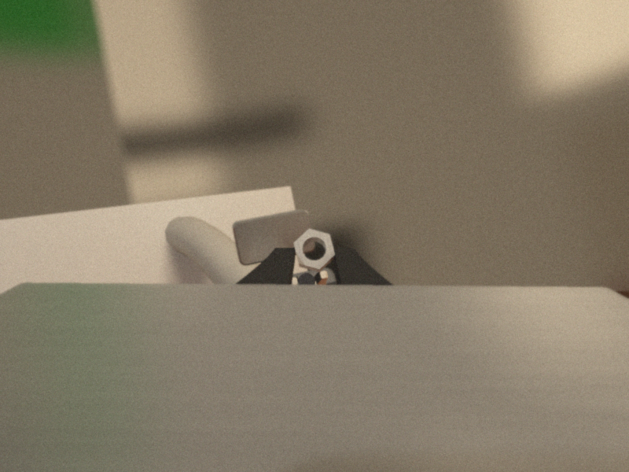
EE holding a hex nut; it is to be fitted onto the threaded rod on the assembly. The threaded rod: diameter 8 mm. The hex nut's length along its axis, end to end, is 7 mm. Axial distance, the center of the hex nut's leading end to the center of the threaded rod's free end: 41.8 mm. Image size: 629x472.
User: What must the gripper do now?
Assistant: Shift the hex nut 3.5 mm left and 4.4 mm toward the bottom of the picture. Then guide it straight on.
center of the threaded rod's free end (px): (306, 281)
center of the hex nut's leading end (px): (314, 252)
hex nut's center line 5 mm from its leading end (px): (314, 249)
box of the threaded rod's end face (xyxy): [298, 273, 315, 289]
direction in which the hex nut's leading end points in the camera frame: [0.00, 0.25, 0.97]
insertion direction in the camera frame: [0.00, 0.25, 0.97]
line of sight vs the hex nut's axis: 12°
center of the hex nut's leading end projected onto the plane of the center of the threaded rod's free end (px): (314, 271)
